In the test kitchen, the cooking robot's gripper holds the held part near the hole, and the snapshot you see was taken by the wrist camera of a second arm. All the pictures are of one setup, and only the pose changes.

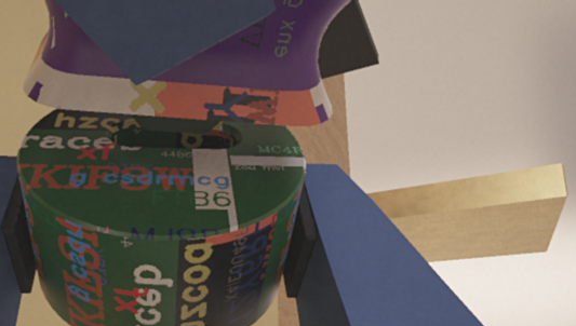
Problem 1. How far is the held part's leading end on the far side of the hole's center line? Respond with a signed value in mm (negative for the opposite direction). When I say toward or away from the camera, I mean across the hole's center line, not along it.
0.0
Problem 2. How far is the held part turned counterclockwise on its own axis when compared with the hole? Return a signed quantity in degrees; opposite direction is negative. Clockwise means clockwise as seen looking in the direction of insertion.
0
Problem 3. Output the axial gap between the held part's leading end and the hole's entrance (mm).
1.6

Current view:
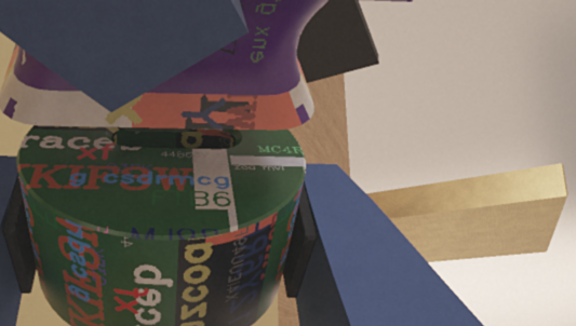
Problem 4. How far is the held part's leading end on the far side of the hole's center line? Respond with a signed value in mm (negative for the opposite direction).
-1.0
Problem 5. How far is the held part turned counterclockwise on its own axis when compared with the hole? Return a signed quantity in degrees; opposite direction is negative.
2
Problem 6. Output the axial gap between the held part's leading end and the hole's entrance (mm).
2.4

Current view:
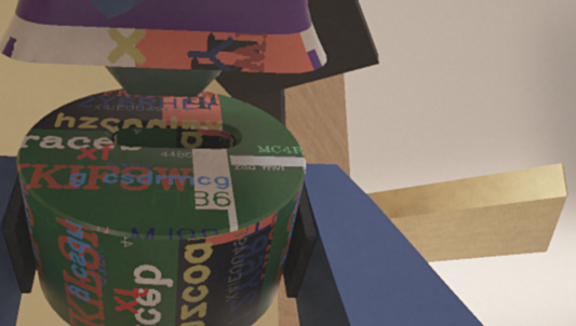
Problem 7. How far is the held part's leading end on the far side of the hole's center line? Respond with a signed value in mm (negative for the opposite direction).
-0.1
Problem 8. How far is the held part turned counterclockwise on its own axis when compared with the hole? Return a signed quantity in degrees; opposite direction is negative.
0
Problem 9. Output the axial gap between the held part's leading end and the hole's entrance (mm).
7.9

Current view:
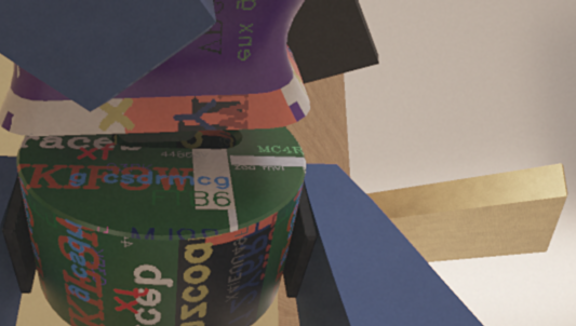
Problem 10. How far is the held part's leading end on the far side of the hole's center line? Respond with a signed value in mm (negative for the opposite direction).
-1.6
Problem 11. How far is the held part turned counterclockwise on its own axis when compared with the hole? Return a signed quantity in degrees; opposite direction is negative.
0
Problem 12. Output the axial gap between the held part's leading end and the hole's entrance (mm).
0.6
